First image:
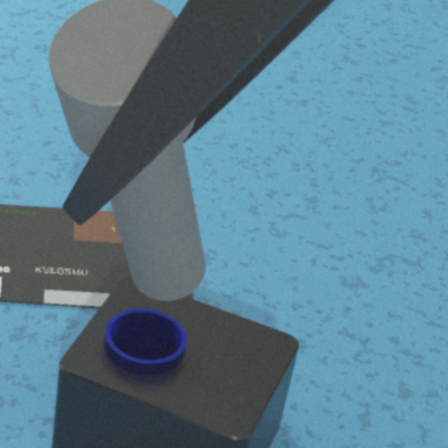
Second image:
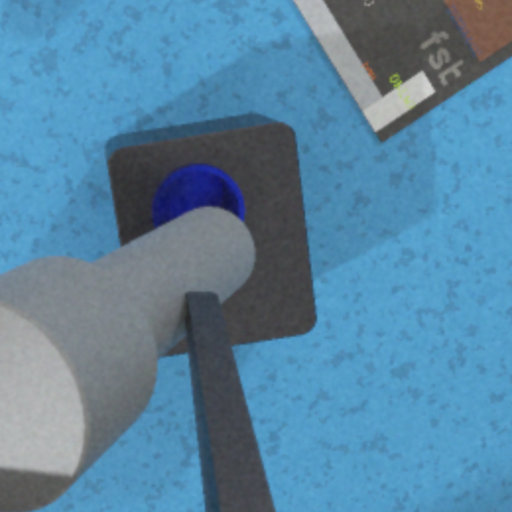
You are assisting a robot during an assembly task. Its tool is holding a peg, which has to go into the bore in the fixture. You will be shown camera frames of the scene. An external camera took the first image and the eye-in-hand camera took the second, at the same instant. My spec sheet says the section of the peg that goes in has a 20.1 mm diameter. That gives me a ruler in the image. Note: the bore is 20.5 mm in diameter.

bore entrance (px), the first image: [145, 335]
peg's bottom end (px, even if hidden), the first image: [168, 270]
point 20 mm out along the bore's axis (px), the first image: [153, 280]
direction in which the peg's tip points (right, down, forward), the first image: [0.21, 0.50, 0.84]
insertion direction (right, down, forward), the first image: [-0.05, 0.78, 0.62]
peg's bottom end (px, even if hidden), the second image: [212, 250]
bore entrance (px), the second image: [198, 211]
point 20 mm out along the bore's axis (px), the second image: [209, 227]
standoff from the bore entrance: 2.6 cm
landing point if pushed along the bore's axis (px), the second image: [197, 227]
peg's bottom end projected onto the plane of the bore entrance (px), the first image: [157, 341]

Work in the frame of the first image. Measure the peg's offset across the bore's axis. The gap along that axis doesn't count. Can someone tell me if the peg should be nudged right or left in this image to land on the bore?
It should be nudged left.

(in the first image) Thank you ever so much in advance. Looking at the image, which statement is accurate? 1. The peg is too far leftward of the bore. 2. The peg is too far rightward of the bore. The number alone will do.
2

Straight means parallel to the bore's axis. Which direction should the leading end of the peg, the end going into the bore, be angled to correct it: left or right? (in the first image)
left

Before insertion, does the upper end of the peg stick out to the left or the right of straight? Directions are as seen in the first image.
left

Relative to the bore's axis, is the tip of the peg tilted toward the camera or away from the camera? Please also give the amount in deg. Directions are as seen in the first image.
23 degrees away

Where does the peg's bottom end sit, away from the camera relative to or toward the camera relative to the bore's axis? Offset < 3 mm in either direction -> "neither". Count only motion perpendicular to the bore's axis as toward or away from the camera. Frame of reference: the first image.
neither
